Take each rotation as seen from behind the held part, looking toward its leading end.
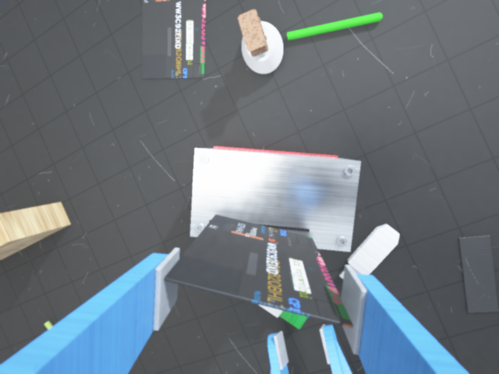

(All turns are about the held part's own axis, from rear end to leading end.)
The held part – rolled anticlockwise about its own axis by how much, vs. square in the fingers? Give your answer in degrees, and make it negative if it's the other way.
-8

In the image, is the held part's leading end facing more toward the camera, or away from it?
away
